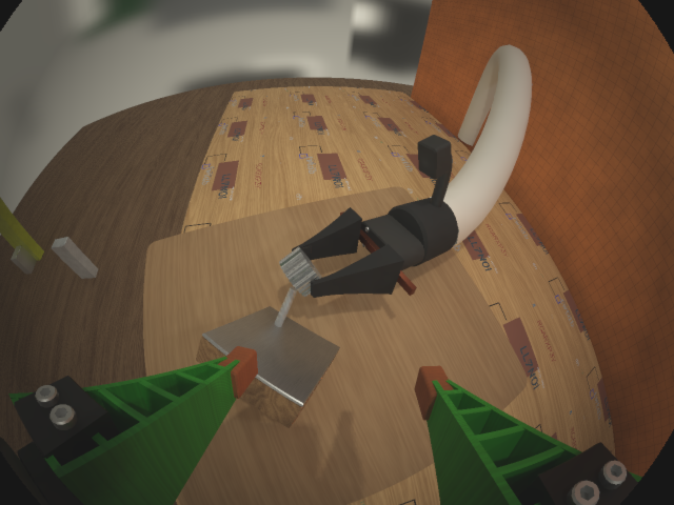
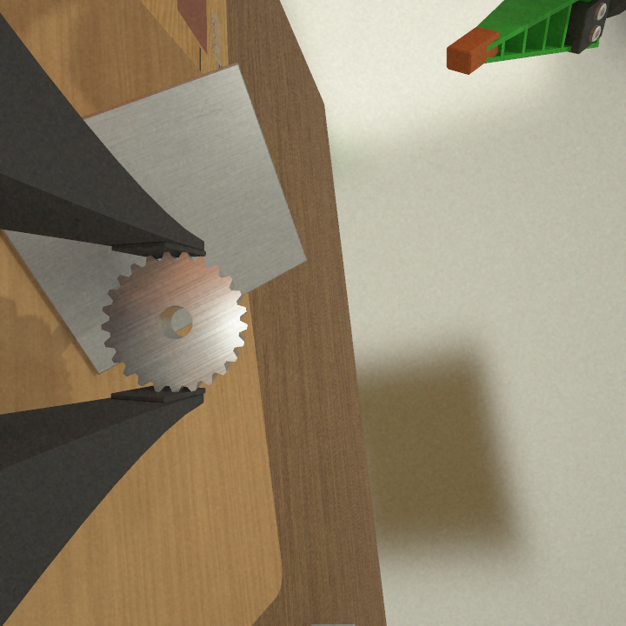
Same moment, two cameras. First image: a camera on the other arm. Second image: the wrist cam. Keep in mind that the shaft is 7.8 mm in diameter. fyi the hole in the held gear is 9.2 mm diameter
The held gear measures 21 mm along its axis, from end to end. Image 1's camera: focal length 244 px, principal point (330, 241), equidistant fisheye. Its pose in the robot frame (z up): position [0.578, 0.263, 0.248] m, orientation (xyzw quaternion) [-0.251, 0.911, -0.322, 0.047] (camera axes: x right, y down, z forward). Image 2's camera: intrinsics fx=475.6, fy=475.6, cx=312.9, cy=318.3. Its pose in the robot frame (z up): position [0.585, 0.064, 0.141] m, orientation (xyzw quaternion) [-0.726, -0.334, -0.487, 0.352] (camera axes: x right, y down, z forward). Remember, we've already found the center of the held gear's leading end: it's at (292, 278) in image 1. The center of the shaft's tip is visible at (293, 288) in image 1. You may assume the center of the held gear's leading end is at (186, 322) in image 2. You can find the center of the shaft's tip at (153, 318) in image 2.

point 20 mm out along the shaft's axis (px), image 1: (302, 269)
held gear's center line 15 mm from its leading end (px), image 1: (306, 268)
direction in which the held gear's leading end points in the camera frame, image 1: [-0.80, 0.59, -0.04]
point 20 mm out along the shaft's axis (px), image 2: (169, 337)
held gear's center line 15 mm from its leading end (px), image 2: (178, 322)
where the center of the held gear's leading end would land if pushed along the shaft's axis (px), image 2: (177, 313)
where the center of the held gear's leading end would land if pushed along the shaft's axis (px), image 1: (288, 288)
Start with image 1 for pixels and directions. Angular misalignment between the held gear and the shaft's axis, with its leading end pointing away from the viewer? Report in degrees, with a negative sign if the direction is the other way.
-5
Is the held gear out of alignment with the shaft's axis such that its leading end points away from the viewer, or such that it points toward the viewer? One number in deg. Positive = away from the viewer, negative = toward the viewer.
-5
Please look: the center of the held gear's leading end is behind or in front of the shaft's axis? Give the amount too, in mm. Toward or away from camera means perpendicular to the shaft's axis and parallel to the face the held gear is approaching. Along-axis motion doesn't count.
6.3 mm in front
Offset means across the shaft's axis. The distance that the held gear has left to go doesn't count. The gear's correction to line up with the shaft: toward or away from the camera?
Away
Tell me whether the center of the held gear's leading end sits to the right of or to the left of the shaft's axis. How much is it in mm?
4.5 mm left
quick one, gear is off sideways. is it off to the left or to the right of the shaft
to the left
